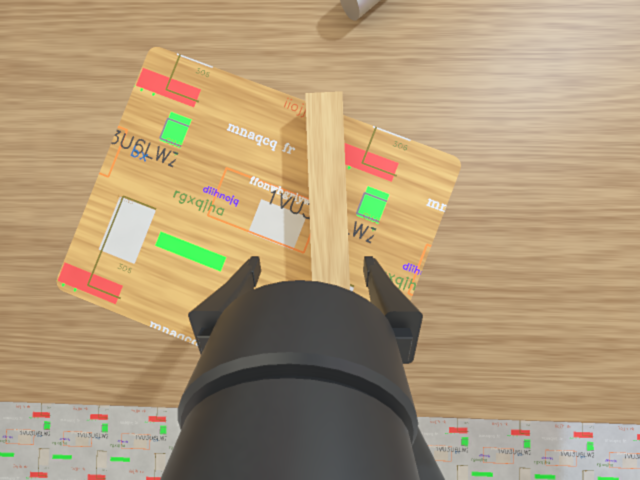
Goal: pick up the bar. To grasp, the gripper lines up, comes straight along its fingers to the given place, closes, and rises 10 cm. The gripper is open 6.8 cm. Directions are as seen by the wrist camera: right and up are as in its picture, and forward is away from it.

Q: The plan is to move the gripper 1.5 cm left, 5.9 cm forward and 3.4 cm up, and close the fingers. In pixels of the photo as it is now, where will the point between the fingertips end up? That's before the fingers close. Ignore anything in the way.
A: (296, 219)

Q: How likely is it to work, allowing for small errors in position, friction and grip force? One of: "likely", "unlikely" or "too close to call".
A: unlikely
